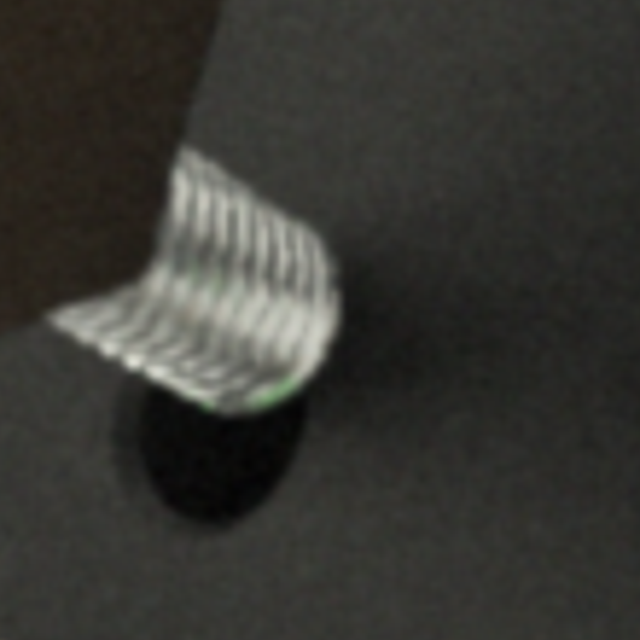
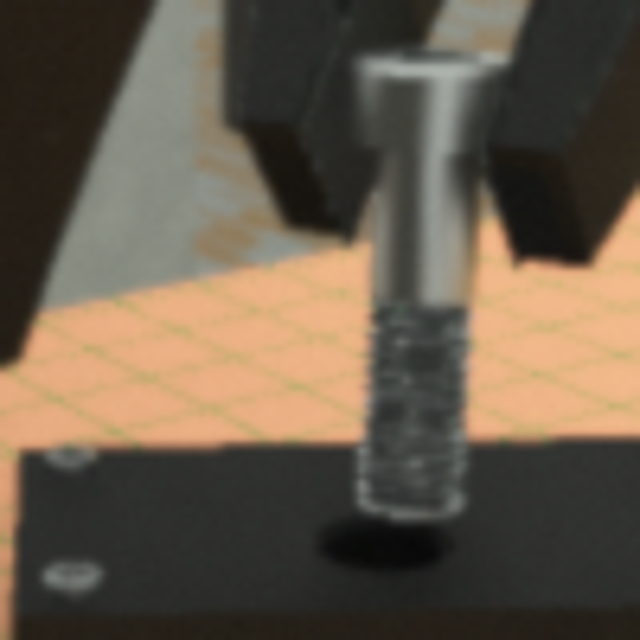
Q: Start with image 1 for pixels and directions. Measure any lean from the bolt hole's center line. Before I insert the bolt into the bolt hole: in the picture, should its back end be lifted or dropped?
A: Dropped
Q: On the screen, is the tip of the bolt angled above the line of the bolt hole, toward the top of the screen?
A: No
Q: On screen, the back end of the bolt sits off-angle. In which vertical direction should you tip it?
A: Down
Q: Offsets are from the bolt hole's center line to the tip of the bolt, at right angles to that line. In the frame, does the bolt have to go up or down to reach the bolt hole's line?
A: It has to go down in the frame.
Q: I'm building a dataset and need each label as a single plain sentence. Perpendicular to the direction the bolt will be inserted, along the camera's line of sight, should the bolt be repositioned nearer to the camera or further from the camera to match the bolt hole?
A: It should be repositioned further from the camera.
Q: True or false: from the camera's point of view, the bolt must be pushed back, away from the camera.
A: True
